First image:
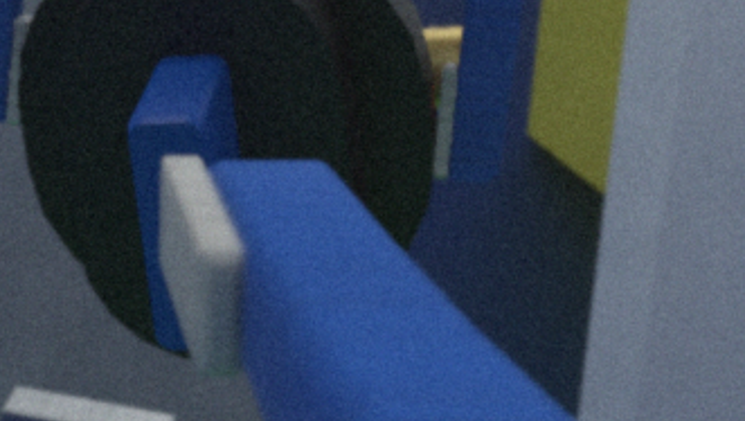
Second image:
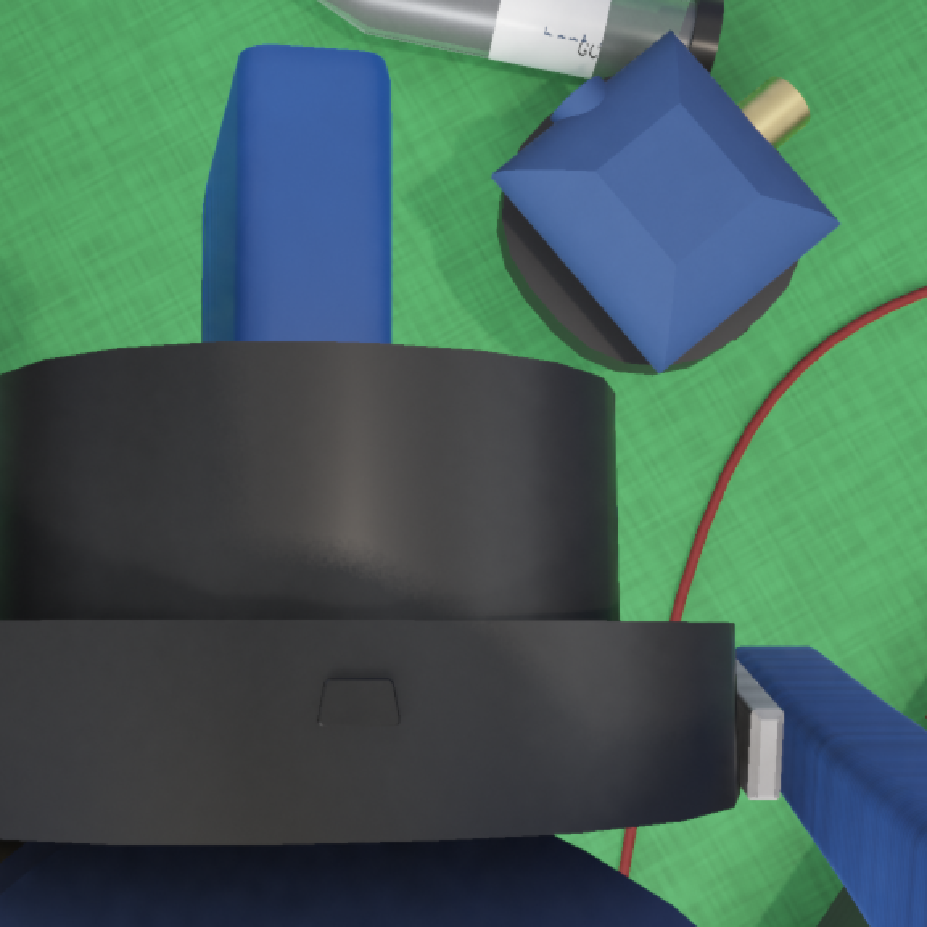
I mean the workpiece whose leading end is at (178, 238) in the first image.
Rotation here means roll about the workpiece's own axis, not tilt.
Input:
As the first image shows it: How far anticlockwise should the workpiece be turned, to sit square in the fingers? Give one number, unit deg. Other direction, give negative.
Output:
-10
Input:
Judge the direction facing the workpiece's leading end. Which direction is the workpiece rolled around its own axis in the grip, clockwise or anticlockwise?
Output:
Anticlockwise
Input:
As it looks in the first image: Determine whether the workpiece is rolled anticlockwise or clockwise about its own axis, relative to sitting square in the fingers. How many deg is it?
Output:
10 degrees anticlockwise
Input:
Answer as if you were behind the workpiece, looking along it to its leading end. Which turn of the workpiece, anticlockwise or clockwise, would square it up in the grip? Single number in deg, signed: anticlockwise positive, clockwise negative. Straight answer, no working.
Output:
10
